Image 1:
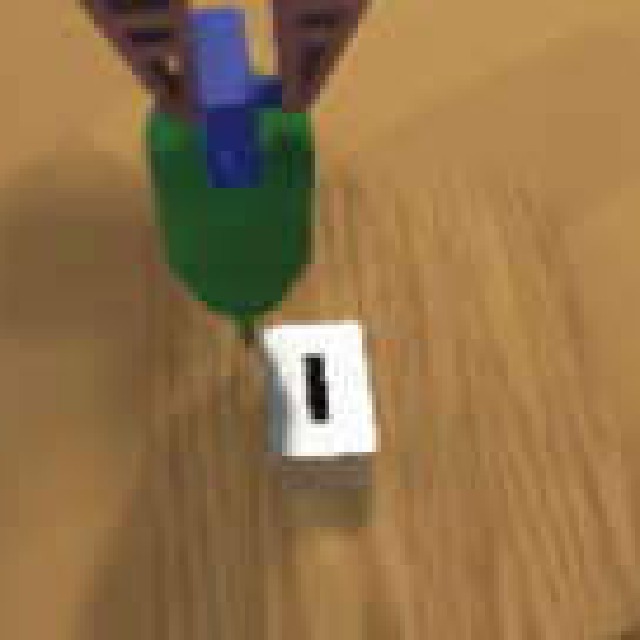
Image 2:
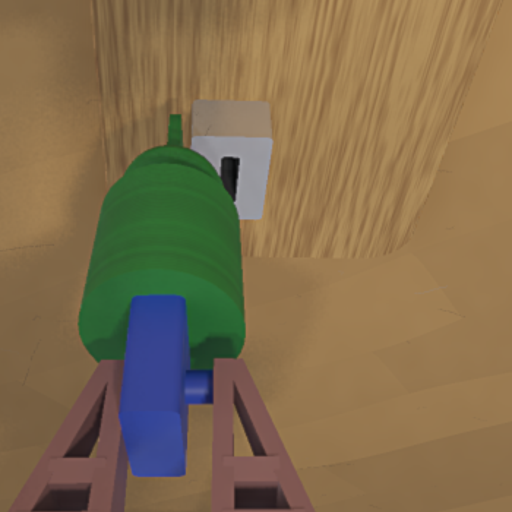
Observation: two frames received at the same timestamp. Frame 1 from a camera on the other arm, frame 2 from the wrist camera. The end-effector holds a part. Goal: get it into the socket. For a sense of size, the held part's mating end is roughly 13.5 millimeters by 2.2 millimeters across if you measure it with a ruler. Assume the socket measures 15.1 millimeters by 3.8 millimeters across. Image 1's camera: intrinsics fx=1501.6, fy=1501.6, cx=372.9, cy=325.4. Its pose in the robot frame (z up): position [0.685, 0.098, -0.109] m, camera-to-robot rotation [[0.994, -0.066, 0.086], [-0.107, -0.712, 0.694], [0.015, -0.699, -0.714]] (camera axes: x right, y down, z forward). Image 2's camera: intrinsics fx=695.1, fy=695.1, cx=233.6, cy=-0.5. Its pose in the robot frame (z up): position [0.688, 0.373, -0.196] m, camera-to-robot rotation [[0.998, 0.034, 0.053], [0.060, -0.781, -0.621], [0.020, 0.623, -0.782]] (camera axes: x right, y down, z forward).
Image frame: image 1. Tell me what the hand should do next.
Twist the part 3 degrees clockwise, as seen from its back end. Move the part 11.0 mm right and 14.4 mm closer to the camera. Then push it straight in.
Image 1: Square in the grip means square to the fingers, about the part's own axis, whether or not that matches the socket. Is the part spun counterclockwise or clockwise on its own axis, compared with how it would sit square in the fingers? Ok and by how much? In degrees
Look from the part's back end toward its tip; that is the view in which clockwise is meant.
clockwise, 1 degree
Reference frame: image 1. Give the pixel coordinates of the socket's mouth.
(317, 387)
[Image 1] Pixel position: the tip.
(244, 318)
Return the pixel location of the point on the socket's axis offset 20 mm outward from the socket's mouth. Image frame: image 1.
(315, 296)
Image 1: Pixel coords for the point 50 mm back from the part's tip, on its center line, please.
(223, 65)
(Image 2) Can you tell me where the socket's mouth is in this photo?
(228, 180)
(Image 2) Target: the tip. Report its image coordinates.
(177, 137)
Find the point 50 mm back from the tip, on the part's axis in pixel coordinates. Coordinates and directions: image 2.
(155, 431)
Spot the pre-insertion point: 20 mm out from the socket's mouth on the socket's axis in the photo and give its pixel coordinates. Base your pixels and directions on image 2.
(230, 271)
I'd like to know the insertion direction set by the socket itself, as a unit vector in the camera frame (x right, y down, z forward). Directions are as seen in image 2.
[-0.02, -0.62, 0.78]
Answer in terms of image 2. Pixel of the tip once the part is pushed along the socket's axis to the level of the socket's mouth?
(177, 131)
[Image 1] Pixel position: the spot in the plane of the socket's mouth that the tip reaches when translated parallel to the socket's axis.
(245, 324)
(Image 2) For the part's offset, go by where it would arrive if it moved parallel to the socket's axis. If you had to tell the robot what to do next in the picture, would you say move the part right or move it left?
I'd say move it right.
